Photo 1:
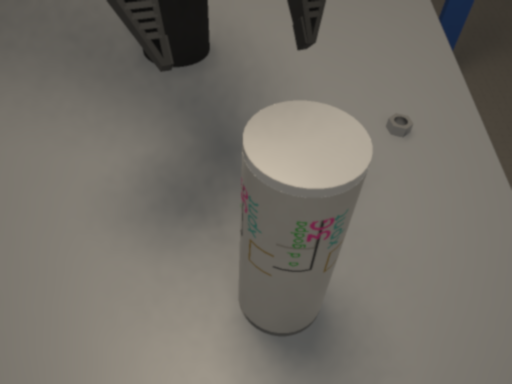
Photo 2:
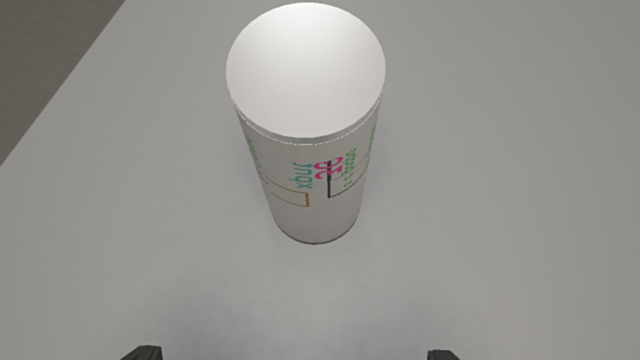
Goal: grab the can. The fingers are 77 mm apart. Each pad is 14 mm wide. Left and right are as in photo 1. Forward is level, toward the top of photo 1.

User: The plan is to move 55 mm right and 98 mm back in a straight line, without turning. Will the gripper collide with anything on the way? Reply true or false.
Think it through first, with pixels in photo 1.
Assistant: Path of the gripper's tip: (239, 57) to (362, 188)
Height above the table: 117 mm to 117 mm
After 79 mm, a finger hits the can at (243, 156).
Answer: true
